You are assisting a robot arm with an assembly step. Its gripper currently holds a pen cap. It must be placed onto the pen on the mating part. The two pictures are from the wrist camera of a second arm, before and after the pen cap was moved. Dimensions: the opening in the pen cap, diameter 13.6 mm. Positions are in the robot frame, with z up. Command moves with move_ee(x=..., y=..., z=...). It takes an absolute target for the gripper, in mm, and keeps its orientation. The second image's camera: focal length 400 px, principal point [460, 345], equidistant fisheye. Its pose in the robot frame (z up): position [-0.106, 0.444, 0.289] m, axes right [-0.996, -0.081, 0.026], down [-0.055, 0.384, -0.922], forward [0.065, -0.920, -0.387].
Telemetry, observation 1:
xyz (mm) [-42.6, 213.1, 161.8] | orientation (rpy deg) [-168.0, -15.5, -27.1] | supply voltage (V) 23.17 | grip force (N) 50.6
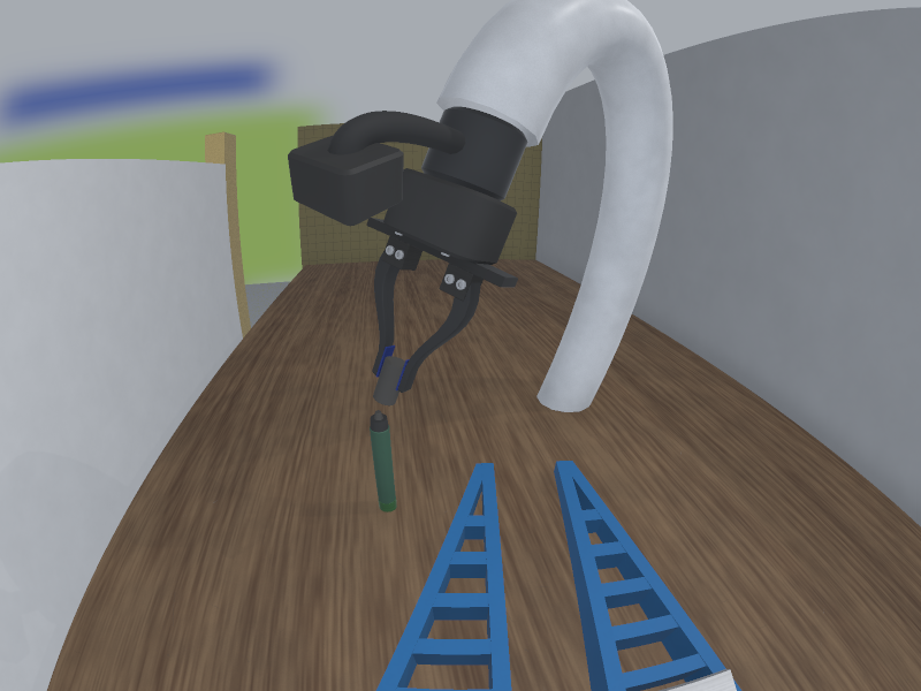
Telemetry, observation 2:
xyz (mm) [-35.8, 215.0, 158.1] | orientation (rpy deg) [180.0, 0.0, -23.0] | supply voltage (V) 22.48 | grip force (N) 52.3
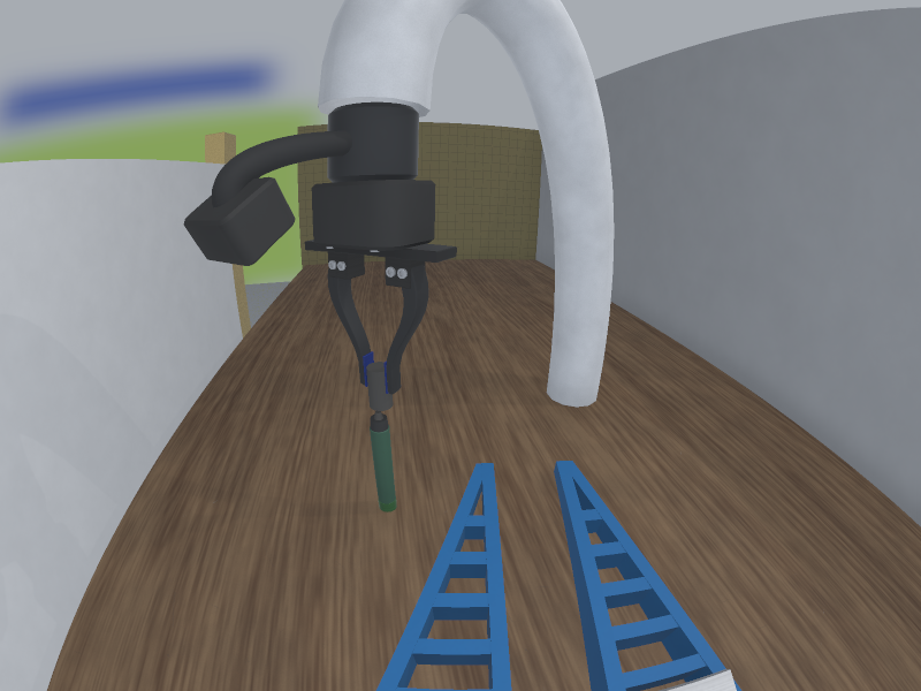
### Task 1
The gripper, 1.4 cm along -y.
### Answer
move_ee(x=-35.8, y=201.0, z=158.1)

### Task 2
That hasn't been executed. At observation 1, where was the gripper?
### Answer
[-42.6, 213.1, 161.8]

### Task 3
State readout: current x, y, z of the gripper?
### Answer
[-35.8, 215.0, 158.1]
